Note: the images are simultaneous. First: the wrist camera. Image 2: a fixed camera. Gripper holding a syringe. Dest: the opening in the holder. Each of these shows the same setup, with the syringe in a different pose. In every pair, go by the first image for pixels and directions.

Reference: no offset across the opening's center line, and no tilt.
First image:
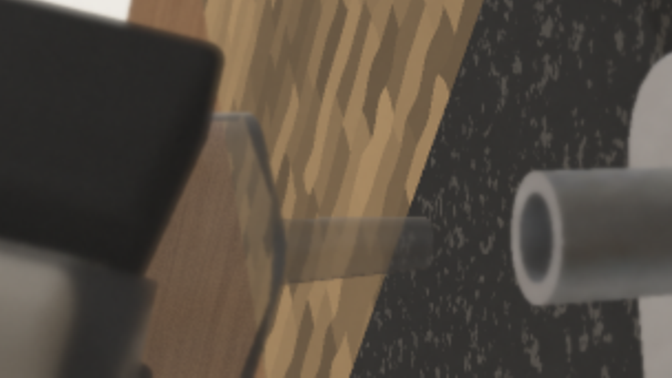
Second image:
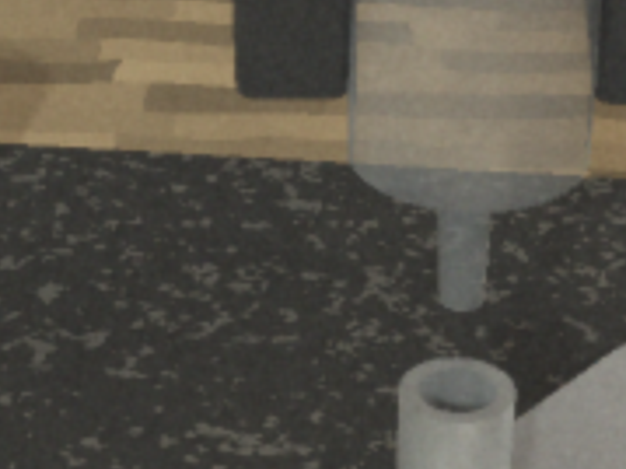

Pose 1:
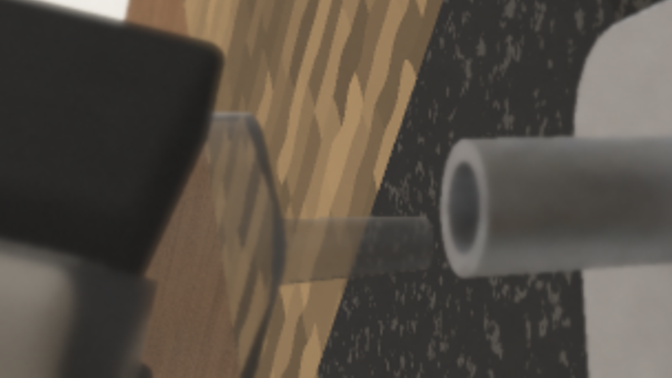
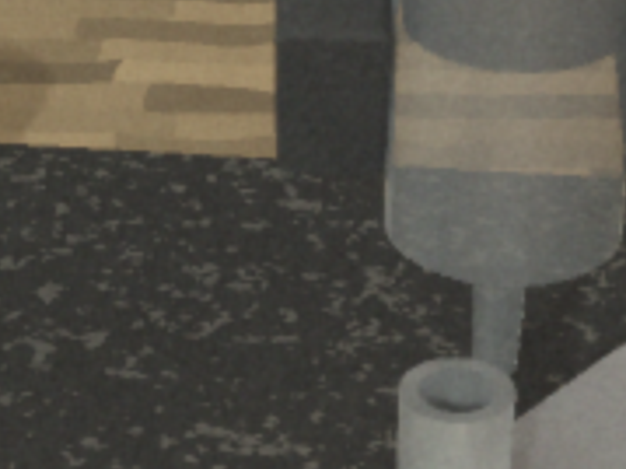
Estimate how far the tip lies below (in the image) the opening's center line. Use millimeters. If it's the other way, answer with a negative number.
2.7

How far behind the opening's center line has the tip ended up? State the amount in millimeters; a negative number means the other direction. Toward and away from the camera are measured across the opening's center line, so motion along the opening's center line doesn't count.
2.2

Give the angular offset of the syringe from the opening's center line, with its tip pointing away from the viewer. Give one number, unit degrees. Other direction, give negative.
0

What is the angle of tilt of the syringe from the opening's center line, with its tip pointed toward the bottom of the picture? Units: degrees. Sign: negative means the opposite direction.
0
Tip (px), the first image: (425, 243)
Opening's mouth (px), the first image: (463, 207)
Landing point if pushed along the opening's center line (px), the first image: (454, 241)
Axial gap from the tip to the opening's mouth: 2.6 mm

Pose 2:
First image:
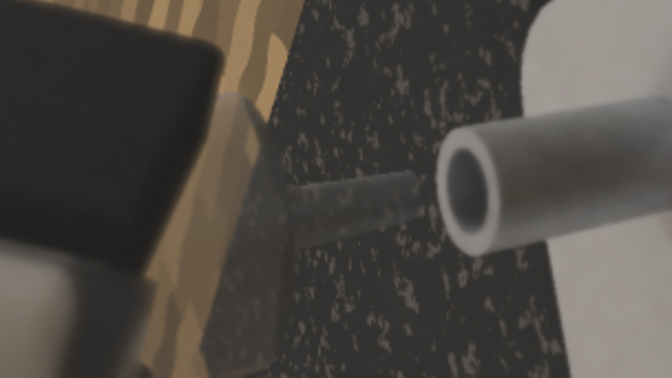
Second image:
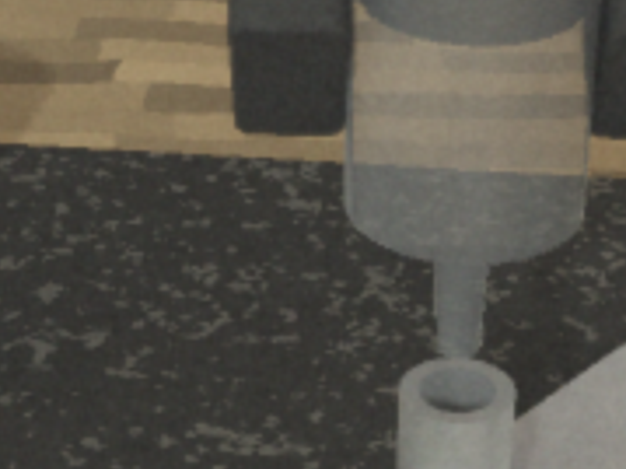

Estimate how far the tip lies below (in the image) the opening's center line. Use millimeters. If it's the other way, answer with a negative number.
-0.6

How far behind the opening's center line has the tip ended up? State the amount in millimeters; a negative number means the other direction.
0.3

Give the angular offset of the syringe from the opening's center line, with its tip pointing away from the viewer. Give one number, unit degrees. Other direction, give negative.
0

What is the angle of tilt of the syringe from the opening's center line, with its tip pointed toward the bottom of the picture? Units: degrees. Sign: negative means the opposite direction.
0
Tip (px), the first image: (411, 195)
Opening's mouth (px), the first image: (467, 191)
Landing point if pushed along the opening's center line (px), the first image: (464, 184)
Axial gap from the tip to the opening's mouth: 5.3 mm

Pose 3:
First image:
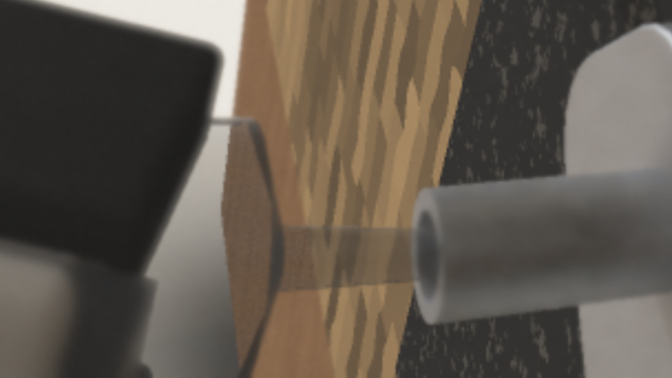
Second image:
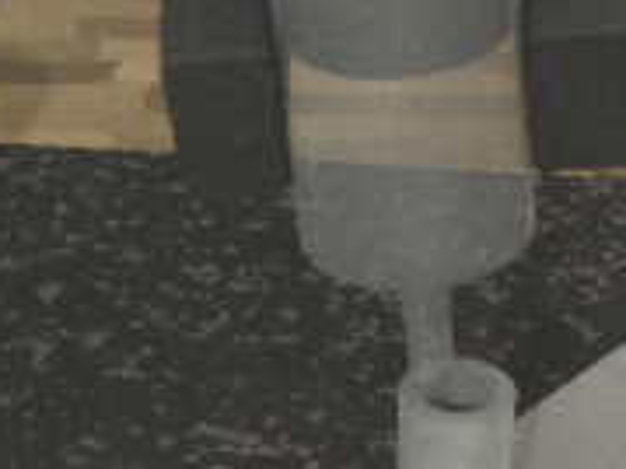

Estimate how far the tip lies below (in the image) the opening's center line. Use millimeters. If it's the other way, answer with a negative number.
-0.1

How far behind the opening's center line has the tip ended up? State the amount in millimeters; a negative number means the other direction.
-3.3

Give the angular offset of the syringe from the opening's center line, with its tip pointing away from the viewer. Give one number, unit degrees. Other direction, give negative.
5

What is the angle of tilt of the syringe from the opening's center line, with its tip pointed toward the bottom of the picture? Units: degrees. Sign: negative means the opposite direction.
4
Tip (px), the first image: (425, 254)
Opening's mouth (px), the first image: (427, 255)
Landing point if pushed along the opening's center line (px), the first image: (436, 253)
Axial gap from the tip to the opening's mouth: 1.0 mm

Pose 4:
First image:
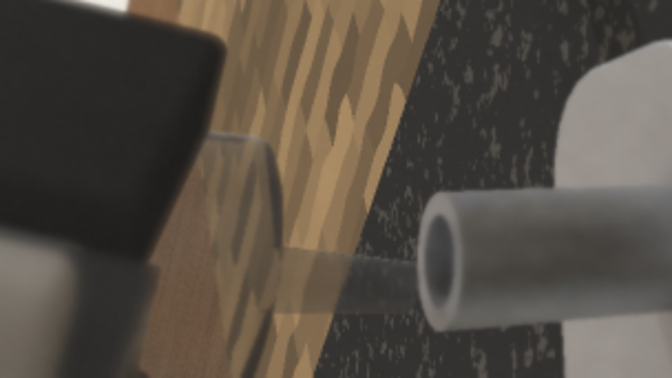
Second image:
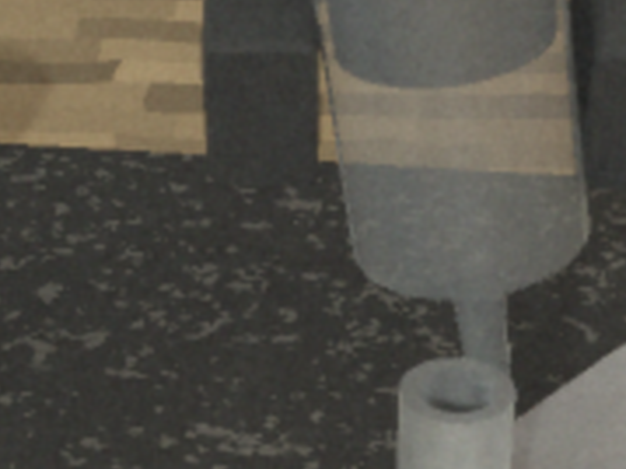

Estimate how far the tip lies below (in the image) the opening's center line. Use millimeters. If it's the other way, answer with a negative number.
1.9

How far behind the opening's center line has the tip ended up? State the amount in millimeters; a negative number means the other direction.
2.1

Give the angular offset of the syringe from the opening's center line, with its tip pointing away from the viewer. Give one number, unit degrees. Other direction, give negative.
6

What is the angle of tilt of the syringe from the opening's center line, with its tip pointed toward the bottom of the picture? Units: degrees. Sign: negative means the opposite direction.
6
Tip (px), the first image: (409, 287)
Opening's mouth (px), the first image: (439, 260)
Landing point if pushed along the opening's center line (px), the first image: (430, 285)
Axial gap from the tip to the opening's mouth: 1.9 mm

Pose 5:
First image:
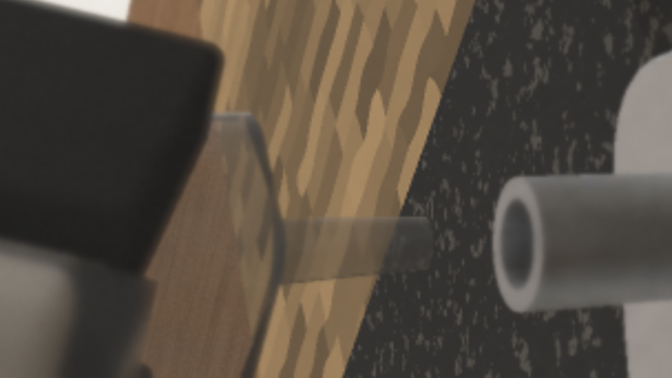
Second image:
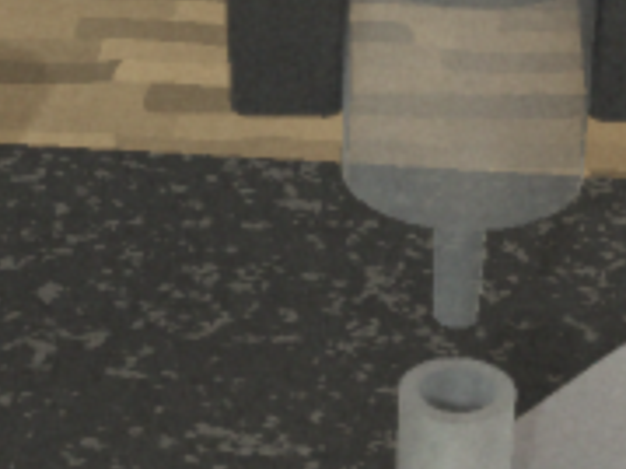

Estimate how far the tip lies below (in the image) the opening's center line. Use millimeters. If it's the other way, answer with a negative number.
-0.4

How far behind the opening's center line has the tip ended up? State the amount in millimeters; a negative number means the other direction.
-0.2

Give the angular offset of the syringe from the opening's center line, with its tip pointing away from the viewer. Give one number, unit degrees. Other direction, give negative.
0

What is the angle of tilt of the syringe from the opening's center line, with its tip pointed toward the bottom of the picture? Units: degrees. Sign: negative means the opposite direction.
0
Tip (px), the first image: (425, 243)
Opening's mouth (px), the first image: (517, 243)
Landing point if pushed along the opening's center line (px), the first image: (517, 238)
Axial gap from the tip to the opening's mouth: 8.4 mm
